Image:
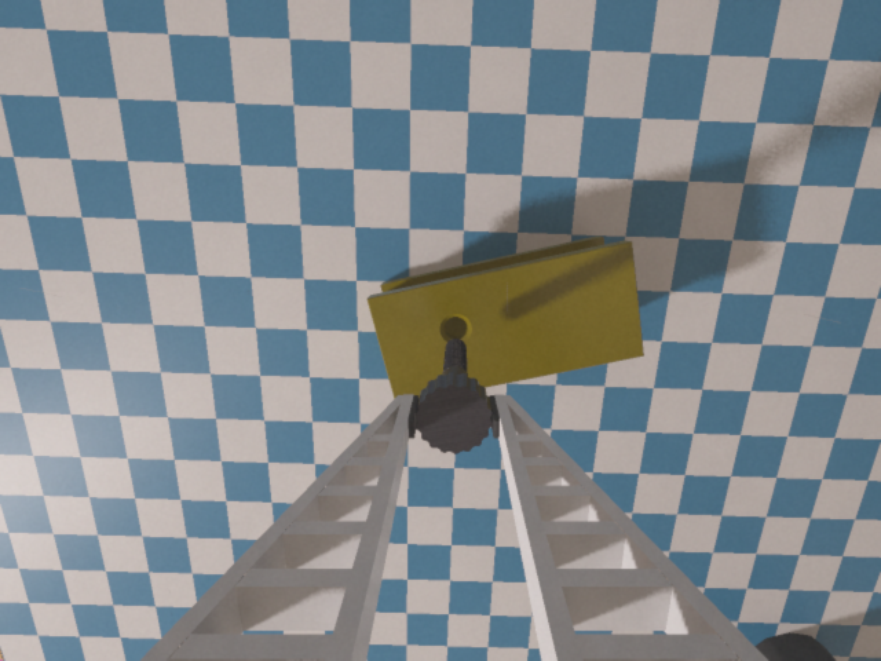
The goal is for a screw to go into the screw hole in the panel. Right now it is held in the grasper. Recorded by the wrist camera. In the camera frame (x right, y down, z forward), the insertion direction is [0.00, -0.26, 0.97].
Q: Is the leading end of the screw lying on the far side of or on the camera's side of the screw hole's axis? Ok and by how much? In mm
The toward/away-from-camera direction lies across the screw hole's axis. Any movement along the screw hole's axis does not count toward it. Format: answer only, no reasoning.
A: Far side, 4 mm
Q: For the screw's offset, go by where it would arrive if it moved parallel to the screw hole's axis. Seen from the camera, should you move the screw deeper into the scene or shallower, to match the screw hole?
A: Shallower
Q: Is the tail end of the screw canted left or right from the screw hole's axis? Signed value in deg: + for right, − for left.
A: -1
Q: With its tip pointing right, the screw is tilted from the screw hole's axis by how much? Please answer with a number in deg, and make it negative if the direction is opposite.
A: +1
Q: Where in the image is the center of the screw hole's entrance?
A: [455, 329]
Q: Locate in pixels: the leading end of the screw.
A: [455, 348]
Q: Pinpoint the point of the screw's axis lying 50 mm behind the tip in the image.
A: [453, 416]
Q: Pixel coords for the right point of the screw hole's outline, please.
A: [467, 329]
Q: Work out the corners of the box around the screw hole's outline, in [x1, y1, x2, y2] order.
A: [443, 317, 467, 340]
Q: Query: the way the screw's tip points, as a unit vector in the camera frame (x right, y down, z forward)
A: [0.01, -0.29, 0.96]
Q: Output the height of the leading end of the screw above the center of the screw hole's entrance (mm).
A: 12 mm
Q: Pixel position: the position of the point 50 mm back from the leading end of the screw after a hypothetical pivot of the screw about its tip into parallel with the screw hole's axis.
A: [456, 410]
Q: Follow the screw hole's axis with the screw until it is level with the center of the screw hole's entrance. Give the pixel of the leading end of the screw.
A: [455, 338]
